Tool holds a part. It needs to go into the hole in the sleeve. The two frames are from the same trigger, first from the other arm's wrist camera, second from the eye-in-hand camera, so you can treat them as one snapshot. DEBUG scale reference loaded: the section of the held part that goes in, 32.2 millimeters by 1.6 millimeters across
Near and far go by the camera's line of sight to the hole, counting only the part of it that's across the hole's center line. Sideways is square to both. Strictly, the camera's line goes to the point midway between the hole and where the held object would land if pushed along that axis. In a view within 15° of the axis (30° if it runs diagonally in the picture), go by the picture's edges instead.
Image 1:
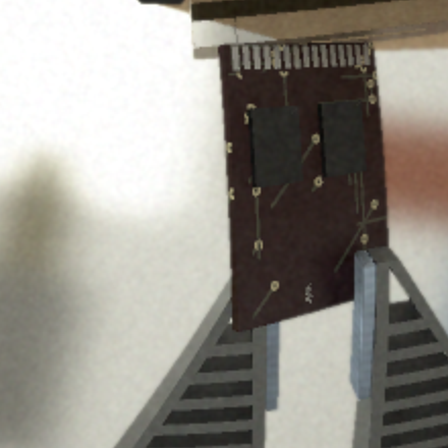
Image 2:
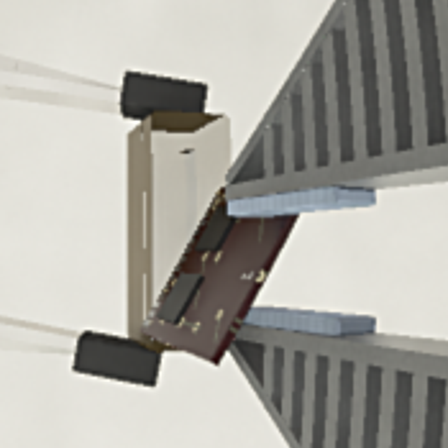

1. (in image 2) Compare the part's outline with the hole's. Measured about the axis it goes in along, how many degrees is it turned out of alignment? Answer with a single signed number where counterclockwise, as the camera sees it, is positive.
-30 degrees
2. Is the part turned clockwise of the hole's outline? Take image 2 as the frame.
Yes.
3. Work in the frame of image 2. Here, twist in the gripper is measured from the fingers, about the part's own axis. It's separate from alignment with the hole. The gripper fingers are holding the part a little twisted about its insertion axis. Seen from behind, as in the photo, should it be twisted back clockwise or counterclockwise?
Counterclockwise
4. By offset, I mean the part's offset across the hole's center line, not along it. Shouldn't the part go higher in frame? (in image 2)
Yes
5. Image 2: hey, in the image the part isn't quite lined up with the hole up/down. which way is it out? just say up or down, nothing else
down
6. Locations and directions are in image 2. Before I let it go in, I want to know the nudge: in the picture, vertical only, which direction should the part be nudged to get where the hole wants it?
Up
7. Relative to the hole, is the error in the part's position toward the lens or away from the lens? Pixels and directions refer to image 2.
Toward the lens
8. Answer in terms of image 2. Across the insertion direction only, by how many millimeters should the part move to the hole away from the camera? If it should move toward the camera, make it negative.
+3 mm
